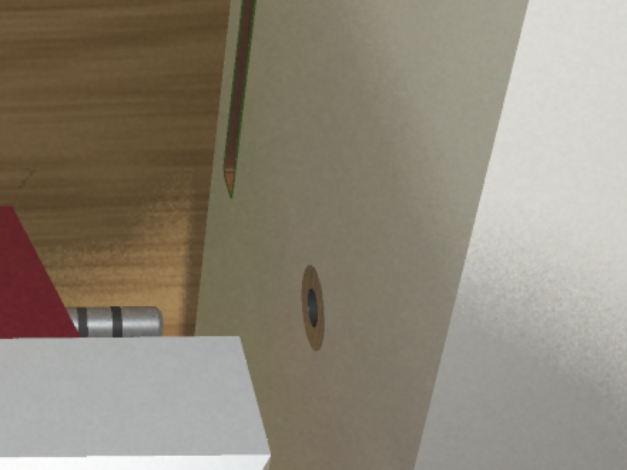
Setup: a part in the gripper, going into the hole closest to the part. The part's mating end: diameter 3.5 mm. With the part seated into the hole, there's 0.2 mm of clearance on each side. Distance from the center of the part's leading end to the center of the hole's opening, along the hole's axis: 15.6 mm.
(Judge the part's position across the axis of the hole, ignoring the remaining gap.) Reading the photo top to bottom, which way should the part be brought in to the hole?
Toward the top
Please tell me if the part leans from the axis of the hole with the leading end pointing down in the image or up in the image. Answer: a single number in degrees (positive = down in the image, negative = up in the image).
0
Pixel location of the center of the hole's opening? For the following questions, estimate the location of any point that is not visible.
[313, 307]
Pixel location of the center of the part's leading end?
[161, 323]
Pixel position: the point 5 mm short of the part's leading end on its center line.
[112, 324]
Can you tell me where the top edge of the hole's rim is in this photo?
[311, 288]
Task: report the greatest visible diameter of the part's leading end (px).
24 px
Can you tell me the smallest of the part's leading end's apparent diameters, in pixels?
3 px
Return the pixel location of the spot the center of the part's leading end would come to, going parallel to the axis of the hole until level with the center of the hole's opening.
[314, 321]
